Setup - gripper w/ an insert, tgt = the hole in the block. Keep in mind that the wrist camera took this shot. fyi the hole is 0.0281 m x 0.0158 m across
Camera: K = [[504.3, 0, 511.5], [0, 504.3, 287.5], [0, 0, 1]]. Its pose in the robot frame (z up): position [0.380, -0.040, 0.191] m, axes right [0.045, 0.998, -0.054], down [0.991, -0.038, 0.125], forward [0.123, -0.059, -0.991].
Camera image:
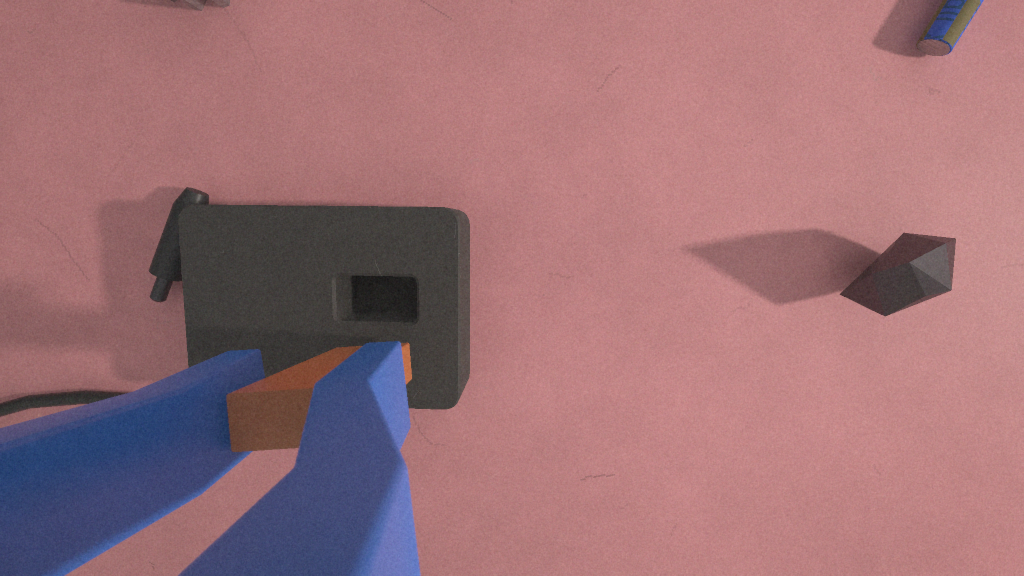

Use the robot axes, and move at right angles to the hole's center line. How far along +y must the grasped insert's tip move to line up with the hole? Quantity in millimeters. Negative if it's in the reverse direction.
0
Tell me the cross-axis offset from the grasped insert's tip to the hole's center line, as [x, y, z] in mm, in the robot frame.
[-20.3, -0.3, 0.0]
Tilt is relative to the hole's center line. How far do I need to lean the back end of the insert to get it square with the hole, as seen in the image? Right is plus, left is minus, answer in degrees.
-2°
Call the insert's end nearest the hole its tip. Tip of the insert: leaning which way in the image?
Left
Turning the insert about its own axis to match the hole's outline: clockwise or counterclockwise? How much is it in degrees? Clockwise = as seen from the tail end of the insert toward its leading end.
5 degrees clockwise
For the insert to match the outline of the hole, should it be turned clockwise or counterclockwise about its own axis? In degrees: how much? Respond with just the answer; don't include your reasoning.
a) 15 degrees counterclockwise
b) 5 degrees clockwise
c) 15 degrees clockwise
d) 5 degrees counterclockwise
b
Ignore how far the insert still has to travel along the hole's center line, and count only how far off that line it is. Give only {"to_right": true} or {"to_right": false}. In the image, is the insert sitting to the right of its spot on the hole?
{"to_right": true}
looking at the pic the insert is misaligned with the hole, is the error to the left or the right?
to the right
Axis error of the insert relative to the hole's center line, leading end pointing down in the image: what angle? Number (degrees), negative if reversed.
5
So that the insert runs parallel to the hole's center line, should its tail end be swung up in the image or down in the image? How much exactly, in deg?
5 degrees down
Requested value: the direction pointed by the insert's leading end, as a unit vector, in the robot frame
[0.09, -0.04, -1.00]
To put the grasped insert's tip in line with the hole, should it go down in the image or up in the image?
up
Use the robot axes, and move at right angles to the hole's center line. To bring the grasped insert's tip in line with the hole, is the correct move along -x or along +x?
-x
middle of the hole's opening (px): (375, 299)
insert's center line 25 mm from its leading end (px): (347, 380)
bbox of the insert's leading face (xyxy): [335, 342, 412, 384]
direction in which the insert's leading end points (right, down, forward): [0.02, -0.04, 1.00]
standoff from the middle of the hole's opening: 8 mm
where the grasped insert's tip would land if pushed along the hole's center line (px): (380, 357)
